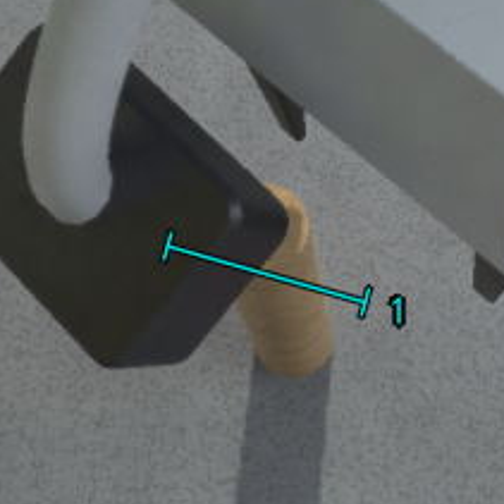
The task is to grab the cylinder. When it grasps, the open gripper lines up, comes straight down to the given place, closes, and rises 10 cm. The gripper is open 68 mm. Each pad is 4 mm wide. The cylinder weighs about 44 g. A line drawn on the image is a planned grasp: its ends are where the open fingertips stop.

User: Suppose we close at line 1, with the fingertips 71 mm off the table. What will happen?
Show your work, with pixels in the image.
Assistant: Open fingertips: (167, 246) and (365, 302)
Way in: clear.
The fingers overlap it by 35 mm from their tips.
Width at the pads: 30 mm
Once gripped, the pads press on it head-on.
Weight: about 44 g
Center of mass: (278, 291), 2 mm horizontally from the middle of where it's gripped
The pads can hold that.
Answer: It's held firmly, and lifts cleanly.
